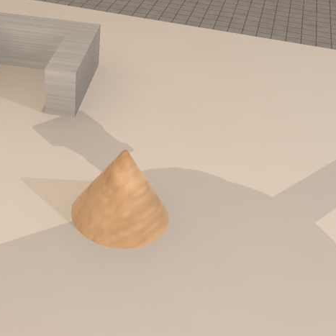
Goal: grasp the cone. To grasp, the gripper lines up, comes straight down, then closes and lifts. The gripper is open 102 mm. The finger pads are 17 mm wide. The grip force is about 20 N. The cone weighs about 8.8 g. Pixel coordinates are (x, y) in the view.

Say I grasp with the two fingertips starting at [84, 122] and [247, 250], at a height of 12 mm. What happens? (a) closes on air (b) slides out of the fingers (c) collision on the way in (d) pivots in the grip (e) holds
b
